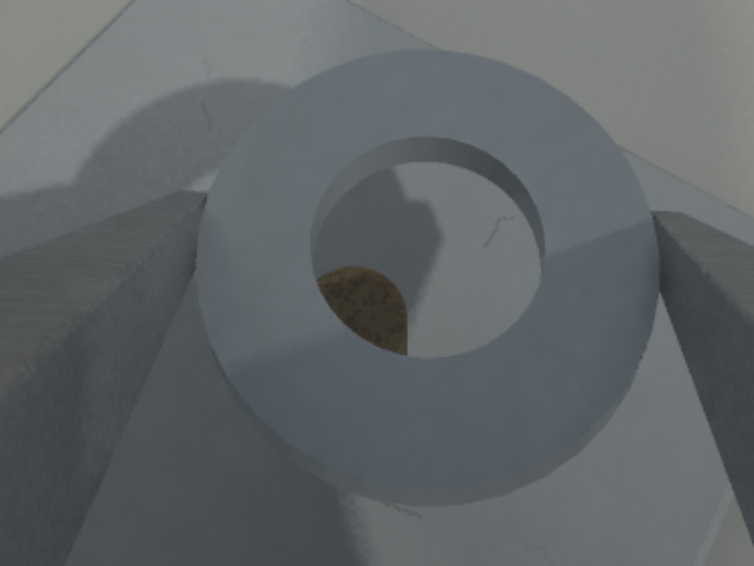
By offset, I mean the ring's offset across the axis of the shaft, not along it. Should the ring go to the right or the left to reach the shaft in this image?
The left

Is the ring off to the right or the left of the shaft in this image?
The right
